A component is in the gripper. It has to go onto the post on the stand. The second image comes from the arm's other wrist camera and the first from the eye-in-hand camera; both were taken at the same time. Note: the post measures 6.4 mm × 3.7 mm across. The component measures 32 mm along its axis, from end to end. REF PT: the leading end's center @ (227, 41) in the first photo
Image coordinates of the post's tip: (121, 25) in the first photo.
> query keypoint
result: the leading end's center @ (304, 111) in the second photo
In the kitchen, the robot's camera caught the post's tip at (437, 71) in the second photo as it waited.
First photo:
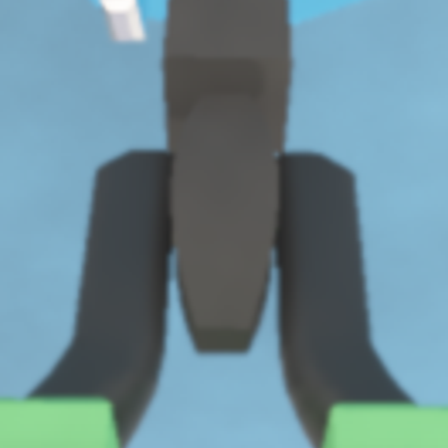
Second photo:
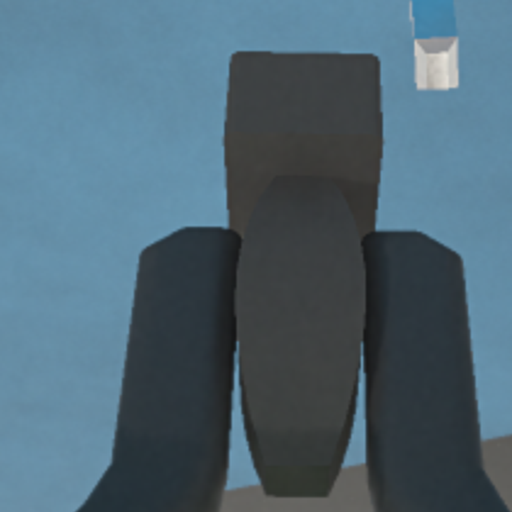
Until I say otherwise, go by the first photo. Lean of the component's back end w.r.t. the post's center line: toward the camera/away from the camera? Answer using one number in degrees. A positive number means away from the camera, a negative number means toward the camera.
+1
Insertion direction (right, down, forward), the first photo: [0.01, -0.69, 0.73]
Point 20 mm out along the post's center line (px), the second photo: (455, 269)
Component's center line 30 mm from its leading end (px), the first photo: (222, 313)
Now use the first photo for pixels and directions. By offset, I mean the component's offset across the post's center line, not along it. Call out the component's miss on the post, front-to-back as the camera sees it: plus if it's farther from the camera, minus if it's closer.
-2.4 mm
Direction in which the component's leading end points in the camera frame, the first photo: [0.01, -0.70, 0.71]
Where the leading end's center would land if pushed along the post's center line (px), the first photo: (228, 17)
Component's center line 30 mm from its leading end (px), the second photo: (297, 447)
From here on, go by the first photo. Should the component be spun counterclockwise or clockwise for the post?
Counterclockwise
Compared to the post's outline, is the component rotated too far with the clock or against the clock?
with
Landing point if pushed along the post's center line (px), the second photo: (304, 80)
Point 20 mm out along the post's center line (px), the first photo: (100, 178)
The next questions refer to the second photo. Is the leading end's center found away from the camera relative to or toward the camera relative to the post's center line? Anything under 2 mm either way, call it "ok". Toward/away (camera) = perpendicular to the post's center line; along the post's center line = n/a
ok
